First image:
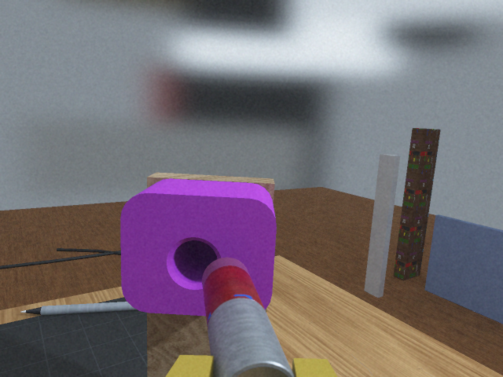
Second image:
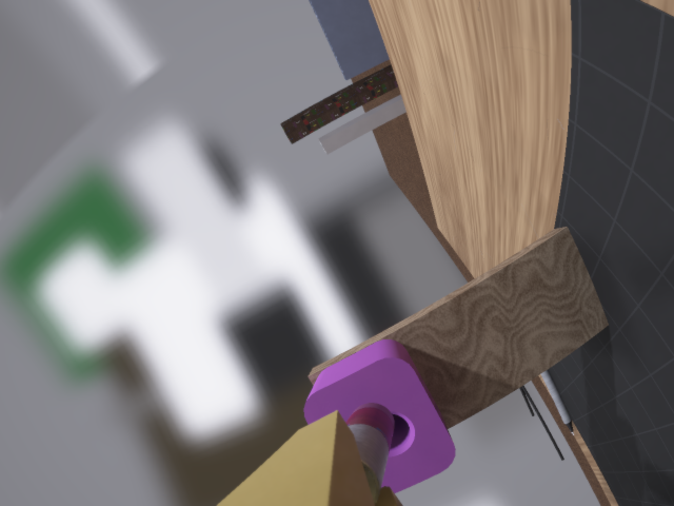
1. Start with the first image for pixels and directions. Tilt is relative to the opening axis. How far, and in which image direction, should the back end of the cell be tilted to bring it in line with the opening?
11° to the left
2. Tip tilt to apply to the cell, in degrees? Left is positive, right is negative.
-11°
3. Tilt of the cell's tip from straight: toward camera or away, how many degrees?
Away, 4°
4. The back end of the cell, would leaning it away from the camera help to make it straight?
Yes
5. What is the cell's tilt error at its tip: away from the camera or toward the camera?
The tip is off by 4° away from the camera.
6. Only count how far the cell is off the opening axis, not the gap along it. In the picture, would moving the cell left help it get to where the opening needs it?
Yes
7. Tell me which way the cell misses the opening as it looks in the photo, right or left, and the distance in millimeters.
Right, 11.0 millimeters
